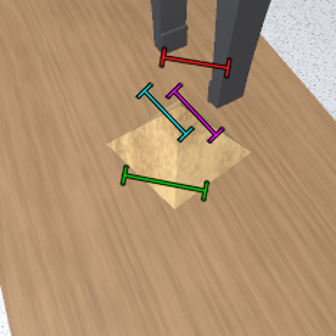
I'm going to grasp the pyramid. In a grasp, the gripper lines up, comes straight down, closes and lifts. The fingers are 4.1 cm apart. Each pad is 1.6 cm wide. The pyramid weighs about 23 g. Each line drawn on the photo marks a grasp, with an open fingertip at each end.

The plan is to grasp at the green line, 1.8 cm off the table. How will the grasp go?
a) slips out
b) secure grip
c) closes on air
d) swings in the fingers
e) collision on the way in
c
